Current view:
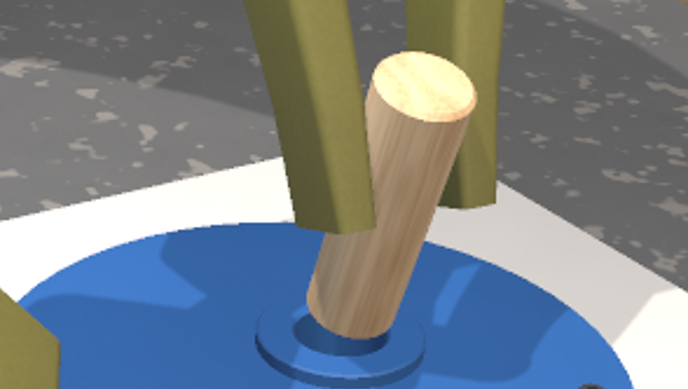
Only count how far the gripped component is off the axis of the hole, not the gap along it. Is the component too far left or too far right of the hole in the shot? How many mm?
Right, 1 mm
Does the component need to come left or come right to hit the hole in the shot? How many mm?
Left, 1 mm
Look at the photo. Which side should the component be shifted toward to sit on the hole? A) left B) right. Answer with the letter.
A
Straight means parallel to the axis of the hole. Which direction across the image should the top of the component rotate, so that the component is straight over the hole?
Left
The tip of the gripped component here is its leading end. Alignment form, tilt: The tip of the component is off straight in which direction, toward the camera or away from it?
The tip is off straight by 15° away from the camera.
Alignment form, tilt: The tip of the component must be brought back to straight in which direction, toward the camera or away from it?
The tip must be brought back 15° toward the camera.
